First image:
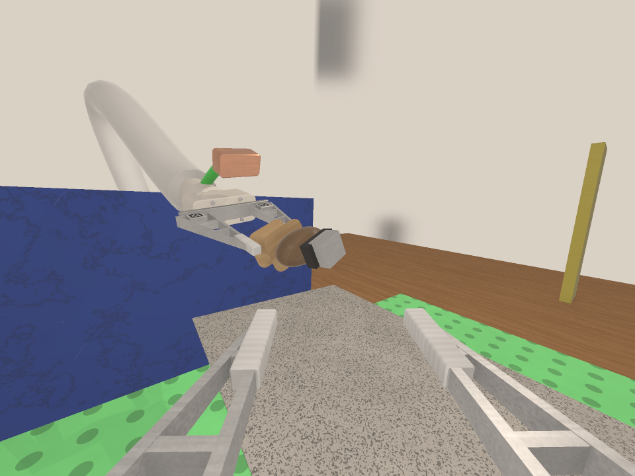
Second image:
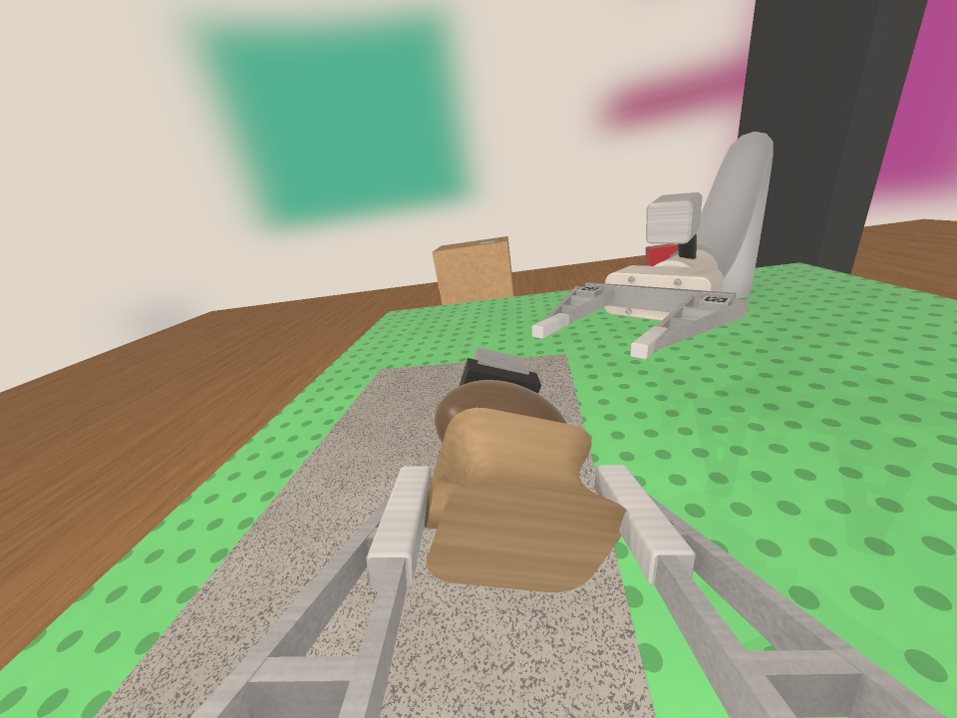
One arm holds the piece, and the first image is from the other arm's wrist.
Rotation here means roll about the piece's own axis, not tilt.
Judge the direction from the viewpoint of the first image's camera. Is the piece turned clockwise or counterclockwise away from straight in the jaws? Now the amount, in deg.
Counterclockwise, 15.6 deg
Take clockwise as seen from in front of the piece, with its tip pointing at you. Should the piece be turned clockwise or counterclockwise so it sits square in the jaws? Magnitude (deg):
Clockwise, 15.6 deg
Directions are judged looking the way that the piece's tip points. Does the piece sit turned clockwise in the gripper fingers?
Yes
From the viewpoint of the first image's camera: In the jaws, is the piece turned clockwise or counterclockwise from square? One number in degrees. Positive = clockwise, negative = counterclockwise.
-15.6
